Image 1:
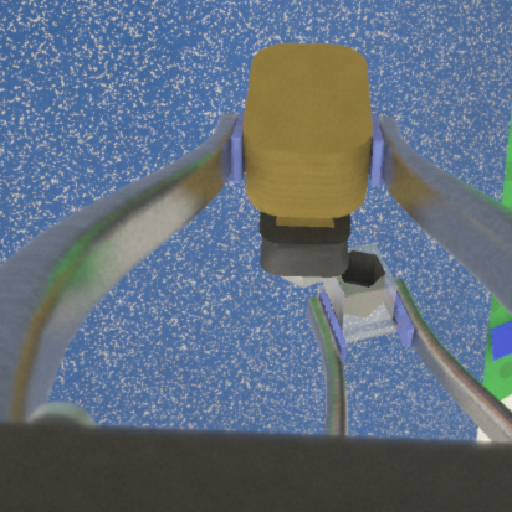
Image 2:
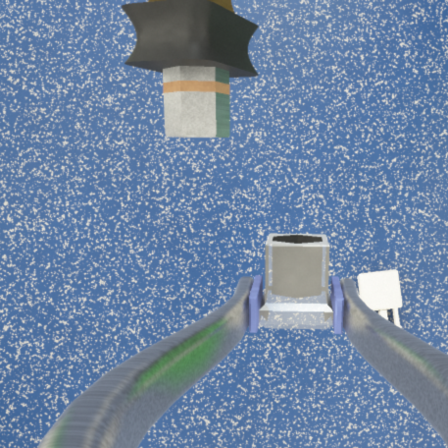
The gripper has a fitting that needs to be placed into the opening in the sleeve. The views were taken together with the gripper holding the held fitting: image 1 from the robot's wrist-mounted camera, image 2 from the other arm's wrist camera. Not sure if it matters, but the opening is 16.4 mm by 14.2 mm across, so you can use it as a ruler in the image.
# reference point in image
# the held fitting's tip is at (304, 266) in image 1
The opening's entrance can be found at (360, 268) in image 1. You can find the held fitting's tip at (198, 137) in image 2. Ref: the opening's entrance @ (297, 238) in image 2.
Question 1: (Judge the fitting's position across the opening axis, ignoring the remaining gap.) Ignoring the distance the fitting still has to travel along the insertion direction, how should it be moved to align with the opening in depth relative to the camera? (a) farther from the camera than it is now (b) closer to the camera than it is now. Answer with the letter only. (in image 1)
a

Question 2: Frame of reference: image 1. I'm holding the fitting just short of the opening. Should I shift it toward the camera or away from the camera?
I should shift it away from the camera.

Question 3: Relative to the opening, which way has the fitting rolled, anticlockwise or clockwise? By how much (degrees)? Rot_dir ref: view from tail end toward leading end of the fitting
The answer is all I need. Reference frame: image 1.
clockwise, 18 degrees

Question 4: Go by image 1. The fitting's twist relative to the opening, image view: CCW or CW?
CW

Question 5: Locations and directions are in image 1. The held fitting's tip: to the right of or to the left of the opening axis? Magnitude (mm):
left, 16.7 mm

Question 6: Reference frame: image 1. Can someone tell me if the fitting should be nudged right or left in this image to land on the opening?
It should be nudged right.

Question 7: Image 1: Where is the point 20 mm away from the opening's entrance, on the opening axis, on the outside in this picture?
(364, 224)

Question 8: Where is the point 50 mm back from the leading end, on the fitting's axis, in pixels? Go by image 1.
(307, 120)

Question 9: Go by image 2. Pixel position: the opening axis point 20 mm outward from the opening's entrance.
(298, 167)

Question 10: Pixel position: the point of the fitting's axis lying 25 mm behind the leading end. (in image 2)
(195, 26)

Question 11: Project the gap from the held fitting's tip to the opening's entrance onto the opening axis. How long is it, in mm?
27.7 mm

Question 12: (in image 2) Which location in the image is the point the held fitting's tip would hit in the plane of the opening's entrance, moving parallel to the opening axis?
(200, 248)

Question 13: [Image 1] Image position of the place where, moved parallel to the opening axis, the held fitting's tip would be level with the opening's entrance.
(302, 329)

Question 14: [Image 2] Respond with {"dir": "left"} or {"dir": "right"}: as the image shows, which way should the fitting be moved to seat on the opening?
{"dir": "right"}

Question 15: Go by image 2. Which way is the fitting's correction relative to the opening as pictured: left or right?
Right
